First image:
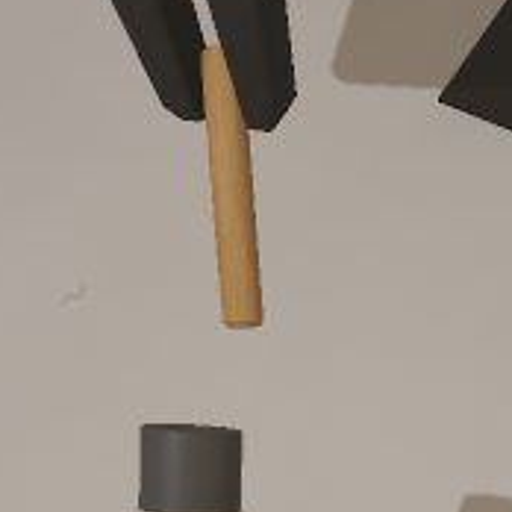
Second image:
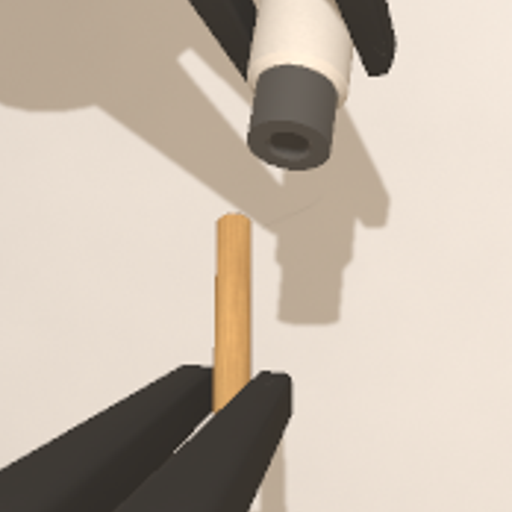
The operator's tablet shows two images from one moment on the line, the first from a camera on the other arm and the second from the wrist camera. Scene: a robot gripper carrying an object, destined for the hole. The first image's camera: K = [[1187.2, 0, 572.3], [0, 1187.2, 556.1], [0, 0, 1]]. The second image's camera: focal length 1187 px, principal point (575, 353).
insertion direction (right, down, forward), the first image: [-0.08, 0.98, 0.17]

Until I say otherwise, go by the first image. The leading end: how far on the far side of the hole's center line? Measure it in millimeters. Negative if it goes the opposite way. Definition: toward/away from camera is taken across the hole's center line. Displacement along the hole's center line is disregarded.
-2.9

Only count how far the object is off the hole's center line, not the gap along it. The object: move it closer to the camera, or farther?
Farther

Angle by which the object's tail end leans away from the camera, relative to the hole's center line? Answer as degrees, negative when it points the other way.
4

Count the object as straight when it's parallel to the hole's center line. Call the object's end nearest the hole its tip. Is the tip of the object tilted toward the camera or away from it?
toward
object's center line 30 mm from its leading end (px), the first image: (223, 69)
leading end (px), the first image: (243, 326)
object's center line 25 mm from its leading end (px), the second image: (232, 375)
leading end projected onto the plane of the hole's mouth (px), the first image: (240, 433)
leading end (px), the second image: (234, 220)

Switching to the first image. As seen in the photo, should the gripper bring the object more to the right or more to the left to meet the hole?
It should bring it more to the left.
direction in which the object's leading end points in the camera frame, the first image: [0.04, 0.99, 0.14]
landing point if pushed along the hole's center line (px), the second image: (246, 146)
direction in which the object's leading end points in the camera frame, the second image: [-0.12, -0.88, 0.45]

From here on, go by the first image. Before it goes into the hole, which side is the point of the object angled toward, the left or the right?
It's angled toward the right.

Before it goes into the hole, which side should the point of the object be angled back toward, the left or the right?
It should be angled back toward the left.
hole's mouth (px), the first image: (192, 428)
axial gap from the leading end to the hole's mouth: 13.0 mm
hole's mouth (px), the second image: (289, 146)

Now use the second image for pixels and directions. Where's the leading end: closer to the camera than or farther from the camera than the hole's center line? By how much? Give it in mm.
farther, 2.2 mm

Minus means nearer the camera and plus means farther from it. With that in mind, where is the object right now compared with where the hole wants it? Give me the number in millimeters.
+2.2 mm
